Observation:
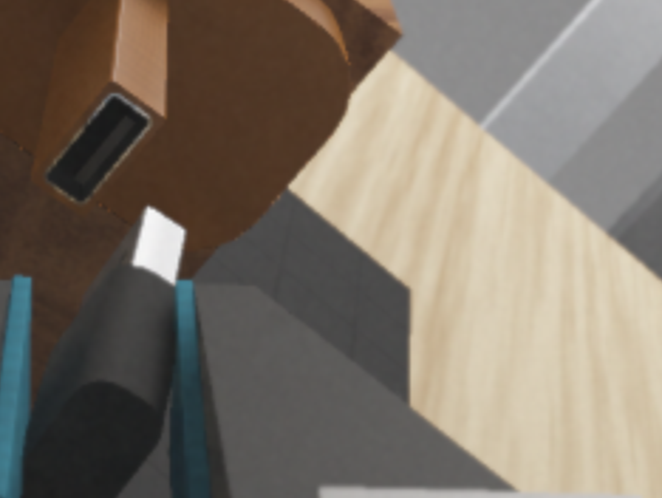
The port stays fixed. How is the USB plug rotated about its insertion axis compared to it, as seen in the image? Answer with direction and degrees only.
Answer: counterclockwise 5 degrees
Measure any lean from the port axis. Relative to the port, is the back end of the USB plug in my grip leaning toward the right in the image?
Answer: No
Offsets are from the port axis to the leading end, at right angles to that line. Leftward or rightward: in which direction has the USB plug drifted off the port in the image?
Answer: Rightward
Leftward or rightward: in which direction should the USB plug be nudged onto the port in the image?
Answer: Leftward
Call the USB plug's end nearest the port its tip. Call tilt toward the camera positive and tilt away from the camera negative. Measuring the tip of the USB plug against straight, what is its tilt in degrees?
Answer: +2°
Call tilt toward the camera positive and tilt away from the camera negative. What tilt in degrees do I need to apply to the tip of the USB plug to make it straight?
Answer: -2°
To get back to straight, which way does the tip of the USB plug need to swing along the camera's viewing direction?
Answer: Away from the camera
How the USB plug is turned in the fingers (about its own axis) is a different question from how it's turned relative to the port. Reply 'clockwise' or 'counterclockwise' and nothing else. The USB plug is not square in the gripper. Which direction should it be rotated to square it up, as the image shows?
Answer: counterclockwise
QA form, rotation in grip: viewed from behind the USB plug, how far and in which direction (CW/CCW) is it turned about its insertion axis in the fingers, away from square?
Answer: 30° CW
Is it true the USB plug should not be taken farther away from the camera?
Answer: Yes
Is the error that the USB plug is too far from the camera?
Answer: Yes
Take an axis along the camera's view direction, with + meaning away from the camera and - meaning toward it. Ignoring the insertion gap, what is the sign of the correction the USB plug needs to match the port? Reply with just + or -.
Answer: -
